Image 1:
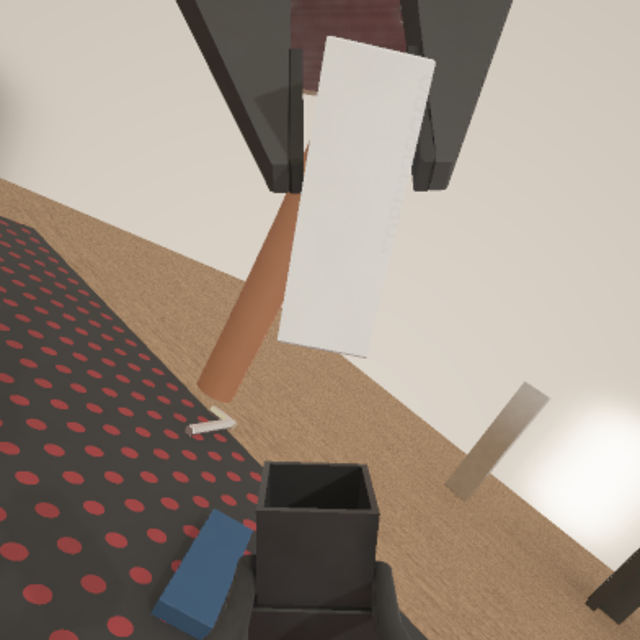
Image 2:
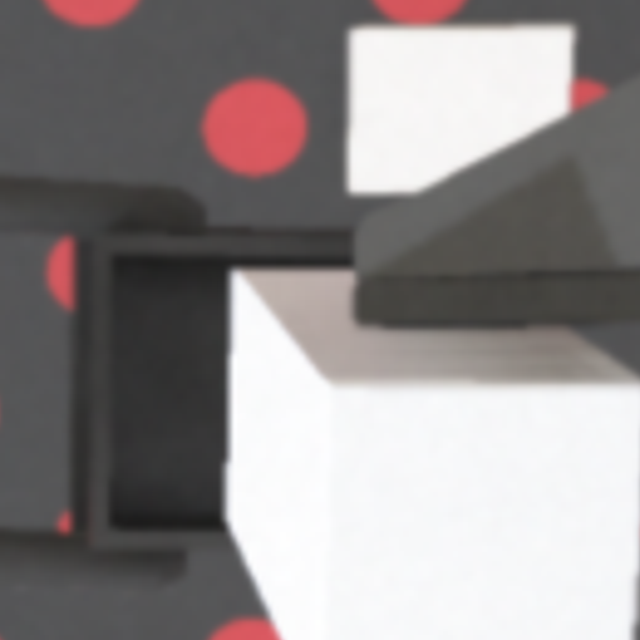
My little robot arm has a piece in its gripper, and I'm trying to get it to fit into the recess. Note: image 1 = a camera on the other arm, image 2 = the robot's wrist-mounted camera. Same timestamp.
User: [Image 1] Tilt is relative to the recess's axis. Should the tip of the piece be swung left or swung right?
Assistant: It should be swung right.
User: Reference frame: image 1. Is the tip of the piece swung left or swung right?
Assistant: It's swung left.
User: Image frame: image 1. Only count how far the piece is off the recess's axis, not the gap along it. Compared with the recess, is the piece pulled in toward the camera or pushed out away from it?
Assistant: Pushed out
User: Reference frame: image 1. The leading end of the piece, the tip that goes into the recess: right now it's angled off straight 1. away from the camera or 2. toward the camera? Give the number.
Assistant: 2
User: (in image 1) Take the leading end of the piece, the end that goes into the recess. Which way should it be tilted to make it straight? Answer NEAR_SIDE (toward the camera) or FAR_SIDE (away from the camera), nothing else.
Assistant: FAR_SIDE
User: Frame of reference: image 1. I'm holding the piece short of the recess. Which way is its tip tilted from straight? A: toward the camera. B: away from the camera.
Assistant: A
